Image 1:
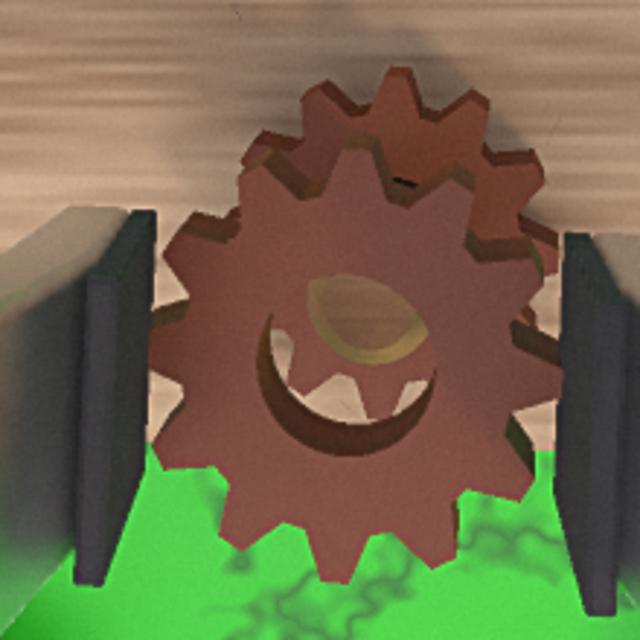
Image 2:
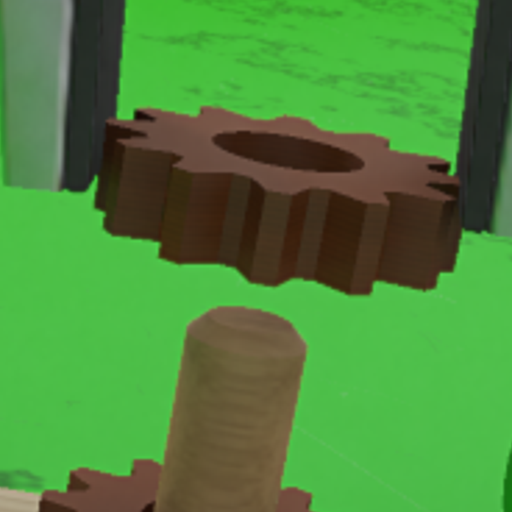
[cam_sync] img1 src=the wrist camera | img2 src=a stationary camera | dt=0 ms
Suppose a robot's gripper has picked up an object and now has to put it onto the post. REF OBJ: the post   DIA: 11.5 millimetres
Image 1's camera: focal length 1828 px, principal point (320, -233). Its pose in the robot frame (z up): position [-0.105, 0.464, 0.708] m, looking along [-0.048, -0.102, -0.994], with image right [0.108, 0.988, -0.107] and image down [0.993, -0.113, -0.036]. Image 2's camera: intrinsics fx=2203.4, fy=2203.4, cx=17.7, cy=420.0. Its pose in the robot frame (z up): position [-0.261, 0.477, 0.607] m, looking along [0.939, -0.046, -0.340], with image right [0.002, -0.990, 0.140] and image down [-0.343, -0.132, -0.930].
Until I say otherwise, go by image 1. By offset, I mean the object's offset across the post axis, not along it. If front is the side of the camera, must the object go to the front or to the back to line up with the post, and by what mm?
To the front, 0.9 mm.
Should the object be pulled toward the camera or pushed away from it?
pulled
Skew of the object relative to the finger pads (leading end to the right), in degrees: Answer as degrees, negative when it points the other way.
+4
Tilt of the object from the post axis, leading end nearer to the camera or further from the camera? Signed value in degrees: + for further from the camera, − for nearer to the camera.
0
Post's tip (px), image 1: (370, 303)
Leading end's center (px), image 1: (354, 337)
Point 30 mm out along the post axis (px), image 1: (335, 412)
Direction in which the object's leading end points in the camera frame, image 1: [0.11, 0.04, 0.99]
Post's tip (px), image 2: (250, 319)
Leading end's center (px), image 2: (272, 238)
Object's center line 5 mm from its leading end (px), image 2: (282, 185)
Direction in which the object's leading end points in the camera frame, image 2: [-0.14, 0.93, 0.34]
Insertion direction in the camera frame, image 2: [-0.14, 0.93, 0.34]
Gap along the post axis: 7.8 mm
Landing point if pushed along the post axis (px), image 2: (257, 318)
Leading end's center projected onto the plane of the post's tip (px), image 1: (362, 312)
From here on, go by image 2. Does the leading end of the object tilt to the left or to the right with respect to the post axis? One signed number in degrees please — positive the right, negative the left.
0
